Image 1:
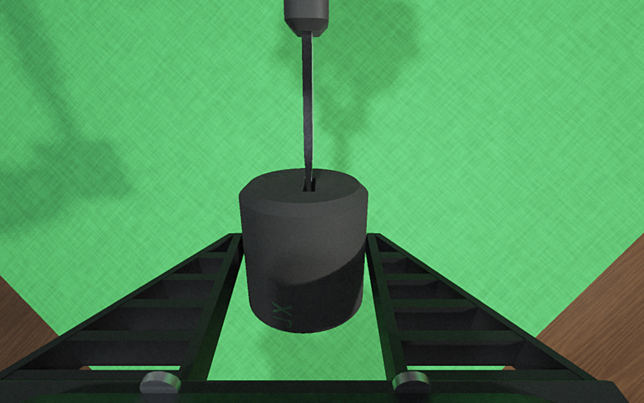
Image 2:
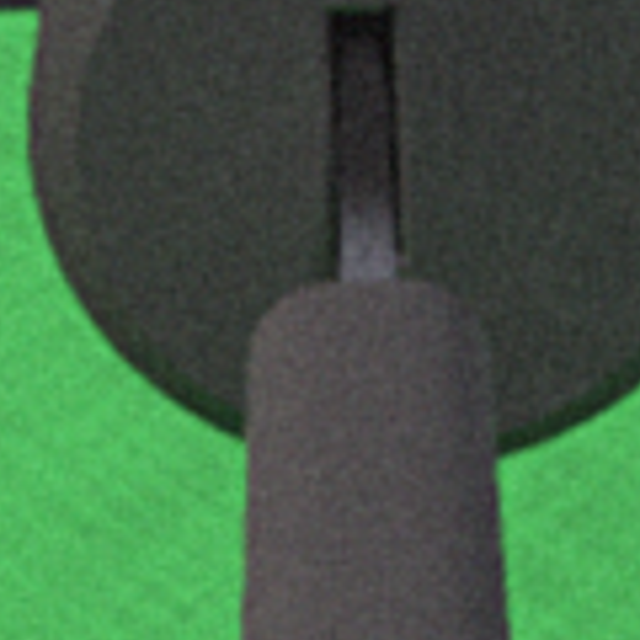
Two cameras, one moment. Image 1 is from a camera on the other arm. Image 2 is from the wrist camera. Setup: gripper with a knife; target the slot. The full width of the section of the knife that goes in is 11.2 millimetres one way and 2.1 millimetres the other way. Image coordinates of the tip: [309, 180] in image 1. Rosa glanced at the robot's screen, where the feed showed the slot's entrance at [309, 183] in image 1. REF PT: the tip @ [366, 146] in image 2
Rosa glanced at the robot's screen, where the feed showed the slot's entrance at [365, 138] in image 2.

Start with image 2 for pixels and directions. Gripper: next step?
It's lined up and straight, so slide it straight in.
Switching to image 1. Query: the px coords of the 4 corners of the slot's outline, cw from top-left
[305, 177], [315, 177], [314, 191], [302, 191]
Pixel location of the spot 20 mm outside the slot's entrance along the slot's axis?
[308, 105]
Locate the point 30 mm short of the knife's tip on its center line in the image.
[307, 56]
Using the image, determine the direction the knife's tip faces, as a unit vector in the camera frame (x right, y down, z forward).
[0.00, 0.93, 0.36]
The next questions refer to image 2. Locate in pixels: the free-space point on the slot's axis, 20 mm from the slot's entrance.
[370, 308]
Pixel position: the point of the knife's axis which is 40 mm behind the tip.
[374, 519]
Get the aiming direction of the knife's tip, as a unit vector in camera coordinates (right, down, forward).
[0.00, -0.49, 0.87]
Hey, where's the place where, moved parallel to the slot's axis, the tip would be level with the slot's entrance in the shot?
[365, 138]
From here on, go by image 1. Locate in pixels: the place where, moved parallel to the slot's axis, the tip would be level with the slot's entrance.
[309, 183]
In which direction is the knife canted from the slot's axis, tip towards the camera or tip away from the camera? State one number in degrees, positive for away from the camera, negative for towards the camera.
0
